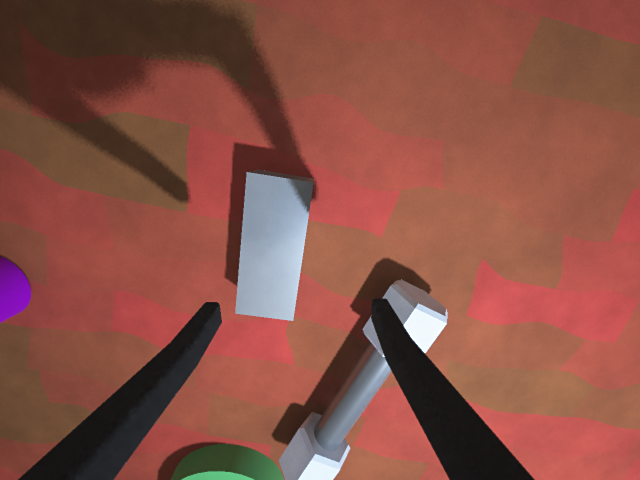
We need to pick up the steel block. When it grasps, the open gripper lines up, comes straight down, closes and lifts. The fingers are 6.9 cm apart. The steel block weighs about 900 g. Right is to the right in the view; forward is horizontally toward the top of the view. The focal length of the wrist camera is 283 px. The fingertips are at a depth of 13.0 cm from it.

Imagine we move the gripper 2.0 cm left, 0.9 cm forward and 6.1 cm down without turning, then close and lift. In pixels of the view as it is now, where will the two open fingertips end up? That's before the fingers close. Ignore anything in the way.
(218, 251) and (323, 249)

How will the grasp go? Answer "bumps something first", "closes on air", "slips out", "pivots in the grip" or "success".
success

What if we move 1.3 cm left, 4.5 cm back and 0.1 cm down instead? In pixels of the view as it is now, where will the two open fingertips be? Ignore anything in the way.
(204, 391) and (340, 387)

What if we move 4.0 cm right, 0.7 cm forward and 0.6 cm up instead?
(307, 305) and (466, 302)

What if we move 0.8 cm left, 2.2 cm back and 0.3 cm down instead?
(210, 350) and (351, 347)

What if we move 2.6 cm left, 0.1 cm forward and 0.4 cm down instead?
(168, 307) and (315, 304)
